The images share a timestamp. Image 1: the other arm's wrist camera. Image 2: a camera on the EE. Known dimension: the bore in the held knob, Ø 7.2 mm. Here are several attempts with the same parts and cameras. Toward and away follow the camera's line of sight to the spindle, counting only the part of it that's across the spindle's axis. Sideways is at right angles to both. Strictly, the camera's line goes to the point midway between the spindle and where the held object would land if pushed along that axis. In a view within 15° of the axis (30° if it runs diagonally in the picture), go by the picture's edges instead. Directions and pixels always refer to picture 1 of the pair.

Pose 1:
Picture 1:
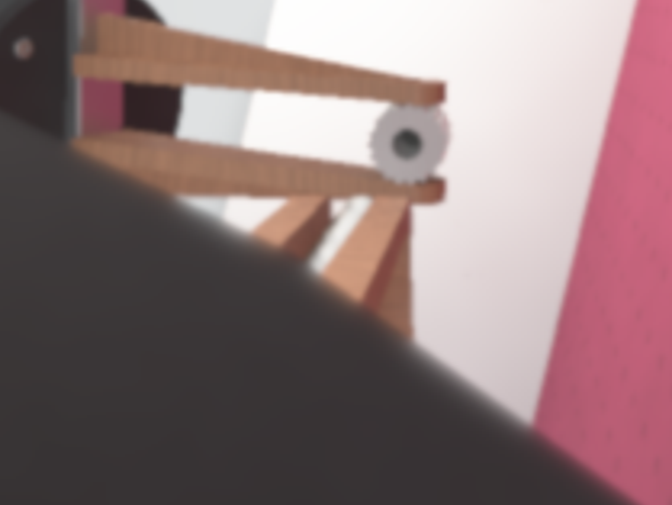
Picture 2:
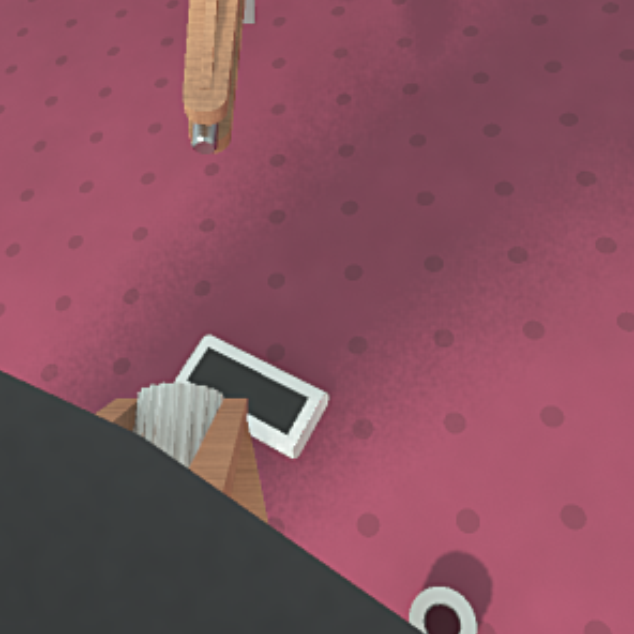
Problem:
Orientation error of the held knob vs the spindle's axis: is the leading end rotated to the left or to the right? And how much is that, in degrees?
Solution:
0 degrees

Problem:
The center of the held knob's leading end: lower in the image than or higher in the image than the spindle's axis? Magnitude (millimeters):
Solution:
0.0 mm

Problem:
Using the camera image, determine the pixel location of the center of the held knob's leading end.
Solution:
(407, 144)

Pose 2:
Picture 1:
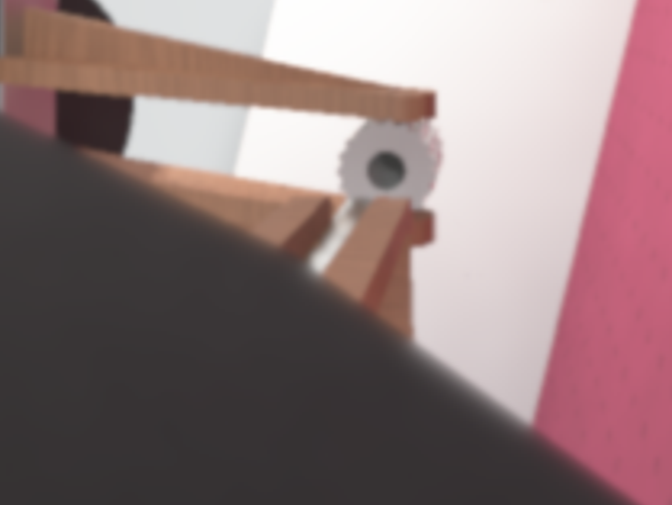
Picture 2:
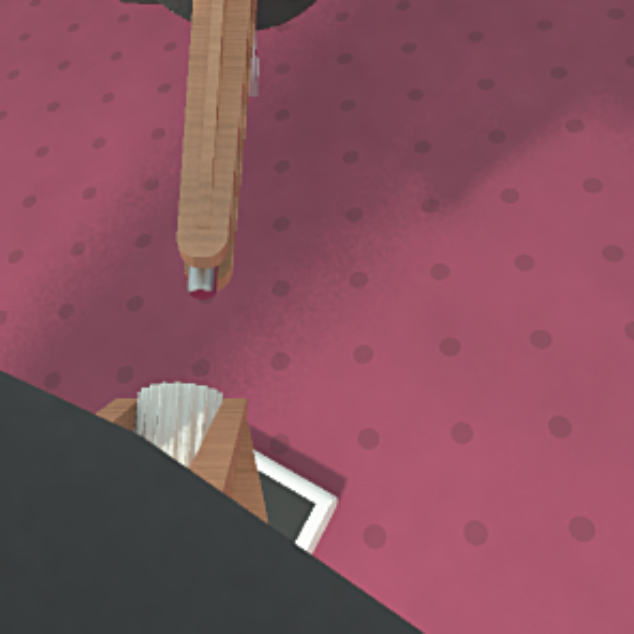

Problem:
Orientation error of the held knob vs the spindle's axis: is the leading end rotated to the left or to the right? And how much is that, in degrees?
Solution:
0 degrees

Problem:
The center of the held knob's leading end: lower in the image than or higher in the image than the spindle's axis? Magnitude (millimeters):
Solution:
Higher, 2.6 mm

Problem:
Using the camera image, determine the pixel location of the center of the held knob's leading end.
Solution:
(386, 170)

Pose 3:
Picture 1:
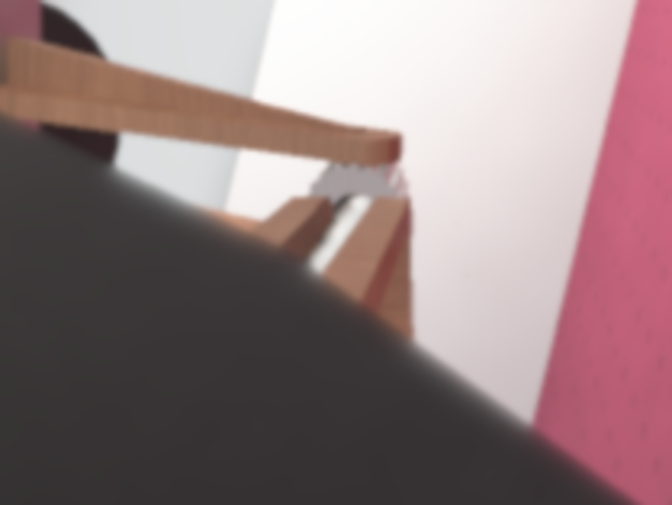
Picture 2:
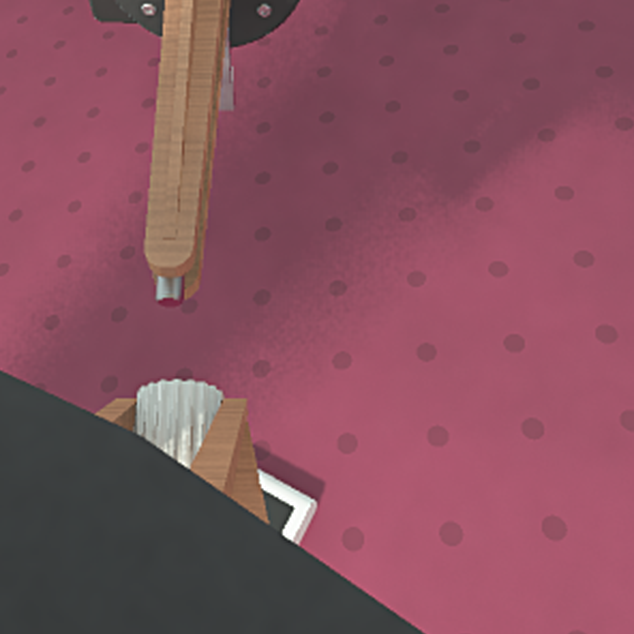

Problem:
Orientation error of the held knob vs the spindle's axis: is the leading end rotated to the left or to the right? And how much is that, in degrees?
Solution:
Right, 1 degree

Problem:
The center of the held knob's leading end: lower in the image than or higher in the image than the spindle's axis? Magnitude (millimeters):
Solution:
Lower, 5.5 mm

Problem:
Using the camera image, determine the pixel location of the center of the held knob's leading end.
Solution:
(350, 214)

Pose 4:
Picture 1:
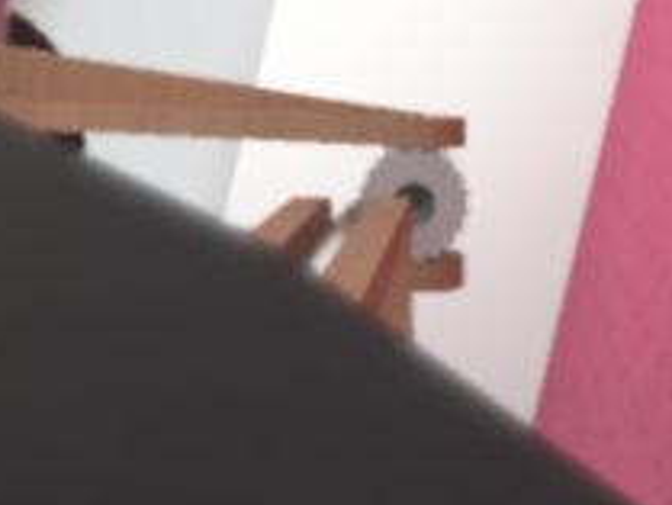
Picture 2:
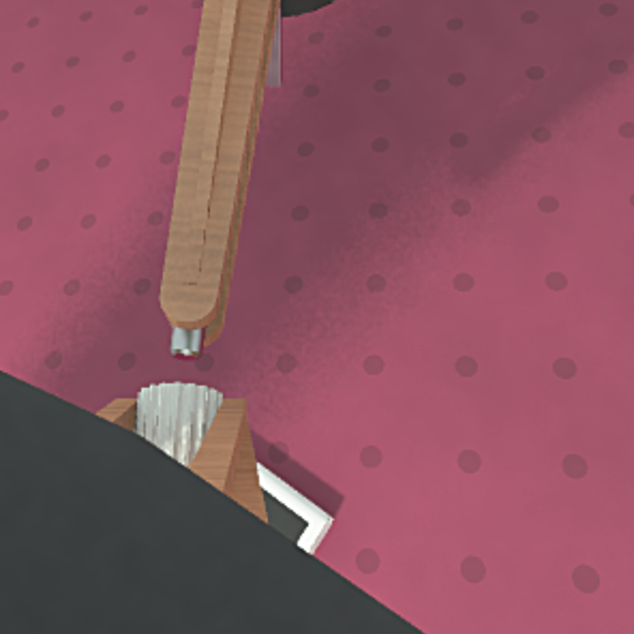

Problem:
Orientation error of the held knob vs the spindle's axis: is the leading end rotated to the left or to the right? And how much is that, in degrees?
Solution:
Right, 3 degrees

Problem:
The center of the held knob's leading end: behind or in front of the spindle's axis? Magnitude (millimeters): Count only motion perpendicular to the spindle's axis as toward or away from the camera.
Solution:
In front, 3.9 mm

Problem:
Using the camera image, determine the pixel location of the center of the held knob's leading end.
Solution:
(413, 204)

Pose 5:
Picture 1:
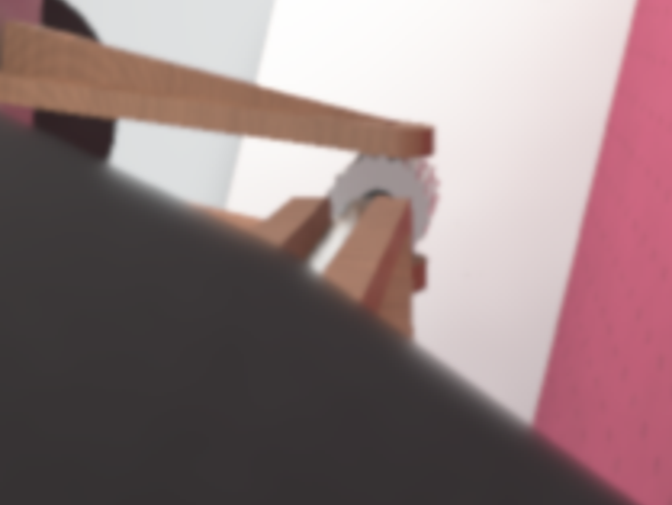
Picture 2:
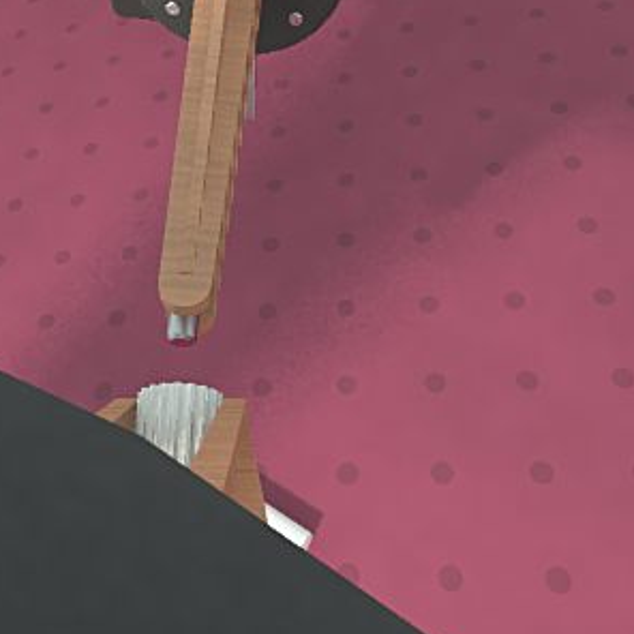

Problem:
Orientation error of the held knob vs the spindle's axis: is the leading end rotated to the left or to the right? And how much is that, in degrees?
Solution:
Left, 1 degree

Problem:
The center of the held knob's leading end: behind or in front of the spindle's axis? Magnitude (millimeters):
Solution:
Behind, 1.0 mm

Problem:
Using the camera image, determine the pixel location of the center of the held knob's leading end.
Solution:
(377, 210)
